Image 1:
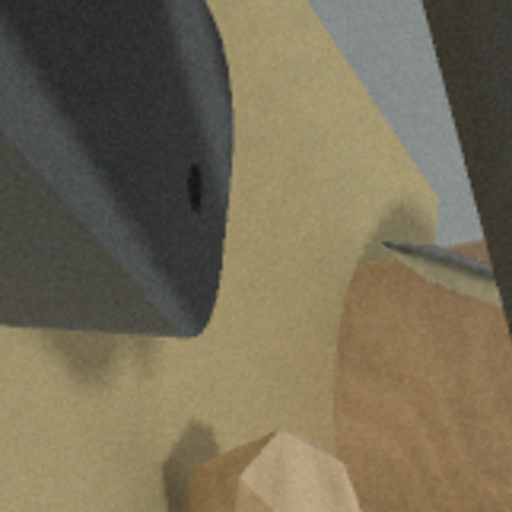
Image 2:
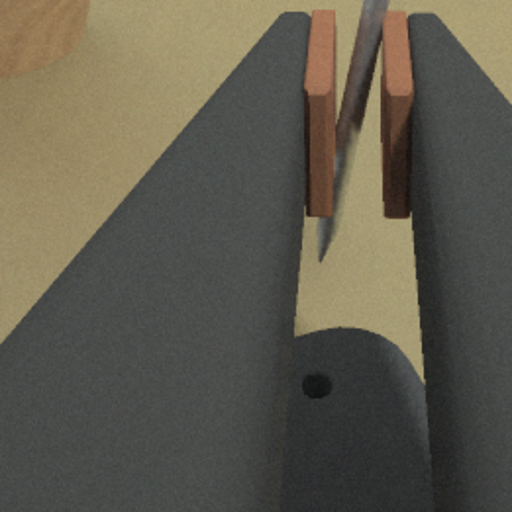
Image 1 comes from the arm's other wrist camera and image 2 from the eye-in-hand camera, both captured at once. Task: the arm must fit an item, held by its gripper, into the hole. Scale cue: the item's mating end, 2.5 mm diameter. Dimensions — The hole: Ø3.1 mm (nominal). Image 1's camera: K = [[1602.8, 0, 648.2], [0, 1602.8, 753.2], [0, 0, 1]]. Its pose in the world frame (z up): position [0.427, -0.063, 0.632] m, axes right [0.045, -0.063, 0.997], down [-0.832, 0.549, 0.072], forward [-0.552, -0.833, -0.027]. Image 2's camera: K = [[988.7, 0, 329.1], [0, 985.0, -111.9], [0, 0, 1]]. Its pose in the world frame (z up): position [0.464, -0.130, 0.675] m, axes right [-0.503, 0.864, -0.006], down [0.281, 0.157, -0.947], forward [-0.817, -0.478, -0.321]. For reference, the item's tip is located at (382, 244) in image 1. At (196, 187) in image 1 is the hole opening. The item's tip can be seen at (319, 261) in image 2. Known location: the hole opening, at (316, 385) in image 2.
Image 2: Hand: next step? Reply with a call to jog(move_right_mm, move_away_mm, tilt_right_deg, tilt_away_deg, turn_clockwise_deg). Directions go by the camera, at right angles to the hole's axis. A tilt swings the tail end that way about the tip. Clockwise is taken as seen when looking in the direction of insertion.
jog(-0.4, -3.7, -12, -10, 0)
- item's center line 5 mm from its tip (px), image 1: (452, 269)
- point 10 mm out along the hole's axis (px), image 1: (345, 197)
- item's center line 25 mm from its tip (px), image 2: (371, 23)
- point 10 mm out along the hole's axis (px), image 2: (315, 304)
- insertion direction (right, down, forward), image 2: [0.01, 0.95, 0.32]
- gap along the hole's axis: 12.0 mm
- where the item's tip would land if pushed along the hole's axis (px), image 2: (320, 356)
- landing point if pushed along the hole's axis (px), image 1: (208, 233)

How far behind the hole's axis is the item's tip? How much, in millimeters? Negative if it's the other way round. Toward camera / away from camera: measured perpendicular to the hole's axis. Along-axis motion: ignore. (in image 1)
2.4

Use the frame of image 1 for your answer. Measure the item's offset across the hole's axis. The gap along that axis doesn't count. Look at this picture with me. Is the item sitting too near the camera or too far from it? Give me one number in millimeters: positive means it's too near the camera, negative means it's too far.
-2.4 mm

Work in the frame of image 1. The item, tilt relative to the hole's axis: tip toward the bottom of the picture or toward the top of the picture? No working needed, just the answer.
up

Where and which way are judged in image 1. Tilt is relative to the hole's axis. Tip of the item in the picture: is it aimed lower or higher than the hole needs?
higher
